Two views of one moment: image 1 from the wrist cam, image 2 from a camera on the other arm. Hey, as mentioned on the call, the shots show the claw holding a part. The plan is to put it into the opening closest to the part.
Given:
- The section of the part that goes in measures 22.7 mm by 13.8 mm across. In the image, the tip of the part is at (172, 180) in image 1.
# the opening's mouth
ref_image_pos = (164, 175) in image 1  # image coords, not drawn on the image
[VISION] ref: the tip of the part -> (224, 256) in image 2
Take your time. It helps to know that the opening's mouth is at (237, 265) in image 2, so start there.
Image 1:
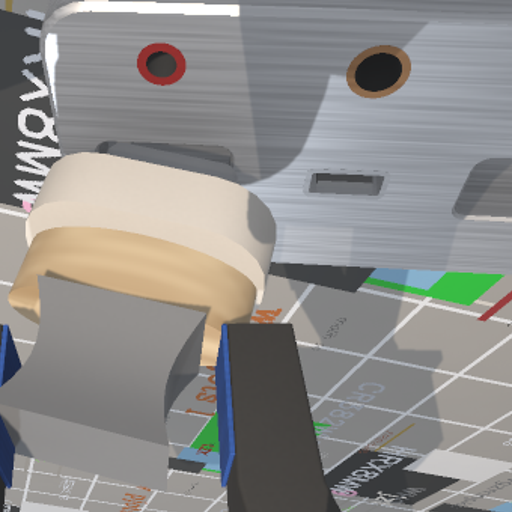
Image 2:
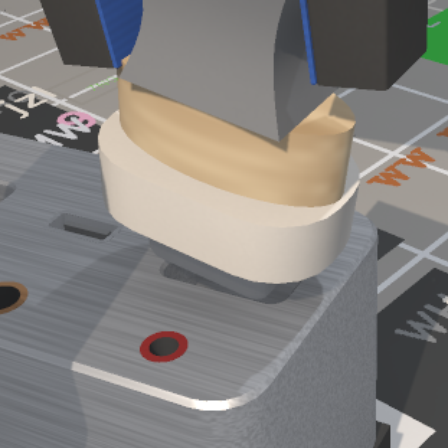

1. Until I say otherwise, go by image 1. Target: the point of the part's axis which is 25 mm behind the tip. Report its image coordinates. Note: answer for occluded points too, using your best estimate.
(133, 295)
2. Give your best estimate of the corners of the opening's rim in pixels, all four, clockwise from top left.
(96, 142), (231, 148), (227, 206), (104, 200)
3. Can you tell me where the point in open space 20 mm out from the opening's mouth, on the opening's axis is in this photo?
(154, 266)
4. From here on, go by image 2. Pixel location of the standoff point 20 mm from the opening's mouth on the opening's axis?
(223, 156)
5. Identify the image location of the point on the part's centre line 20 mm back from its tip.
(229, 151)
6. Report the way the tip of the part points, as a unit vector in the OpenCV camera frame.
[-0.11, 0.65, 0.75]
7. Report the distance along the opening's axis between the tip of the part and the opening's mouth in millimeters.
2.0 mm
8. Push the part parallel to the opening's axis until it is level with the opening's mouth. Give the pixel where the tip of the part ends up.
(225, 266)
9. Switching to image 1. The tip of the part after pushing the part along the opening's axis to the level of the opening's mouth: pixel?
(173, 172)
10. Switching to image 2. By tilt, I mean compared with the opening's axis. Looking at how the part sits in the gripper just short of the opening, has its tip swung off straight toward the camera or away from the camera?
Its tip has swung 5.8° away from the camera.
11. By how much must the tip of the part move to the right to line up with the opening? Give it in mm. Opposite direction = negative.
1.9
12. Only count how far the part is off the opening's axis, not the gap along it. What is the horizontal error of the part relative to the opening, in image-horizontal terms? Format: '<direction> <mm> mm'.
left 1.9 mm
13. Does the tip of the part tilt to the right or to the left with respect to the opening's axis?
left
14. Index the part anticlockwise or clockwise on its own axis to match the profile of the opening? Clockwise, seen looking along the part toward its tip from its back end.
anticlockwise
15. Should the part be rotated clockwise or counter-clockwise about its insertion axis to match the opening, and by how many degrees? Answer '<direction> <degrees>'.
counter-clockwise 2.2
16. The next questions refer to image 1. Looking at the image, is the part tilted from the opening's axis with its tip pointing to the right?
yes
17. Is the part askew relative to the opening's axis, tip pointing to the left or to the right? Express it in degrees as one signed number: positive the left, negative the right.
-9.9
